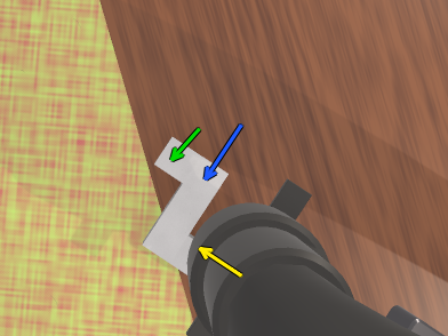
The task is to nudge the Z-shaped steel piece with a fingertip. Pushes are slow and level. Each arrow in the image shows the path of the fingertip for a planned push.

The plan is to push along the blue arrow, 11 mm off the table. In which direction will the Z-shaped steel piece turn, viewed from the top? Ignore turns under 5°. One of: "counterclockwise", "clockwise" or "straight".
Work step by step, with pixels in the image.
The push goes from (240, 125) to (206, 178).
In the image, it goes mostly down.
The center of mass is at (185, 208).
The push's line passes through the center of mass.
Pushing down, through the center of mass, slides it with almost no turn.
Answer: straight
